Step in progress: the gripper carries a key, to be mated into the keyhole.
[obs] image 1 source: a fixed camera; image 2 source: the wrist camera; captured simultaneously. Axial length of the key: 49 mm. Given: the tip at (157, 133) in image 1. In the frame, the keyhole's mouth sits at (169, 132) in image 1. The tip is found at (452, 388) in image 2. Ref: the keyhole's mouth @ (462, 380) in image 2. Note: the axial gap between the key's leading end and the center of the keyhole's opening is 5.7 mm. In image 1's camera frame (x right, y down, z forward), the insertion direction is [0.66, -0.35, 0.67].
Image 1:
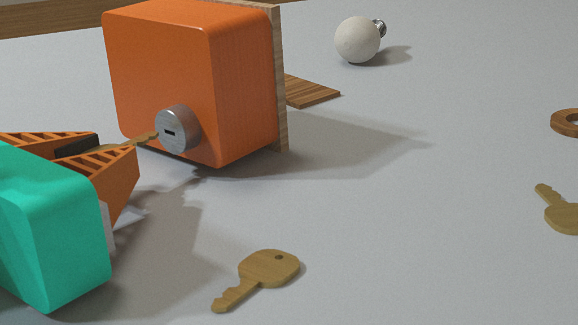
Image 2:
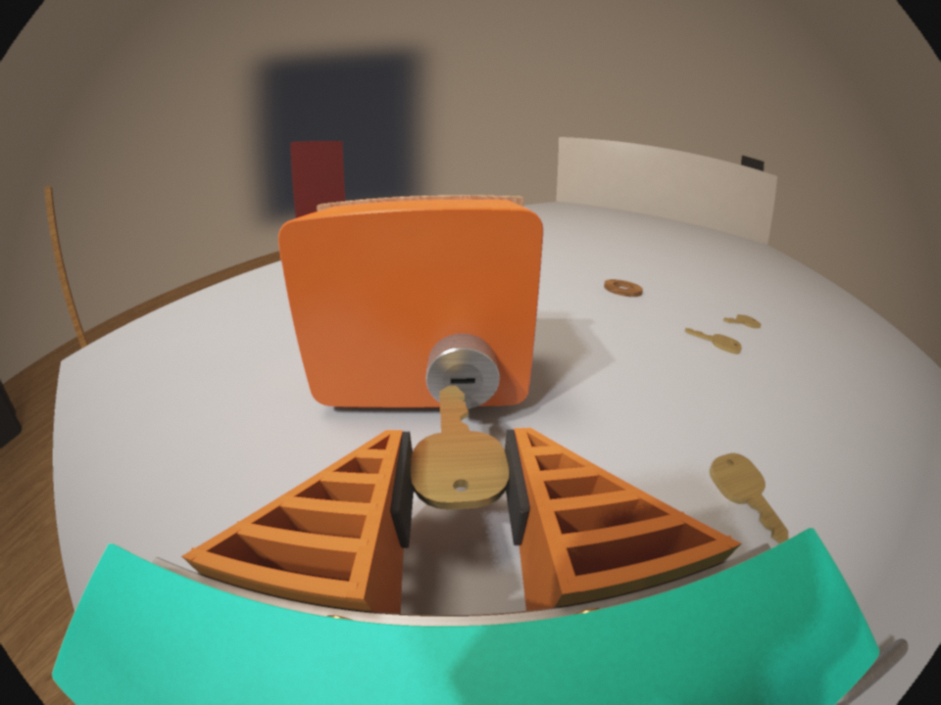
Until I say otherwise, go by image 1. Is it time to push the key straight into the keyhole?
Not yet. Tilt the key's back end 2.5 deg to the far side, pivoting on its tip. Shift the key 2 mm toward the bottom of the picture and 3 mm to the near side. Then push it straight in.
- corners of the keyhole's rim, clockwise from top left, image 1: (164, 128), (174, 132), (175, 136), (164, 132)
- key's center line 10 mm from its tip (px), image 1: (143, 139)
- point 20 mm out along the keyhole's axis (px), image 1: (141, 144)
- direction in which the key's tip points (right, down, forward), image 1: [0.62, -0.36, 0.70]
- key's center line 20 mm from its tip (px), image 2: (455, 426)
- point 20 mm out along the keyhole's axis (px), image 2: (464, 416)
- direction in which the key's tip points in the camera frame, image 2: [-0.09, -0.49, 0.87]
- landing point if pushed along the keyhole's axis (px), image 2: (452, 379)
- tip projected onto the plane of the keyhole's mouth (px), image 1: (165, 129)

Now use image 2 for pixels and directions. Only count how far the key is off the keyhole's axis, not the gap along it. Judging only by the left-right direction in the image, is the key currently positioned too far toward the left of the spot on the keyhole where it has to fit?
Yes

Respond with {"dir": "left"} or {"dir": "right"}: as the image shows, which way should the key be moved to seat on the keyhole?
{"dir": "right"}

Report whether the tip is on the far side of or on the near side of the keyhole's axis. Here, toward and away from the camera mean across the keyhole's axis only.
near side

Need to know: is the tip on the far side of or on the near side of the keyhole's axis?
near side
